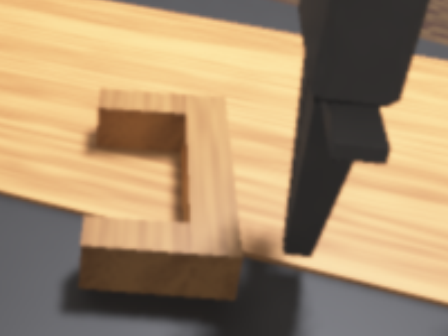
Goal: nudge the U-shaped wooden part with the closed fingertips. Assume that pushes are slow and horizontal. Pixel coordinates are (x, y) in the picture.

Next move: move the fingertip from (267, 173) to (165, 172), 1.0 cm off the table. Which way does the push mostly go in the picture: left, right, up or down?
left

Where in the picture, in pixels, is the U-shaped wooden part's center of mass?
(179, 183)

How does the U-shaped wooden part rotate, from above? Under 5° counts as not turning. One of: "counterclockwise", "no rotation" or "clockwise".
counterclockwise
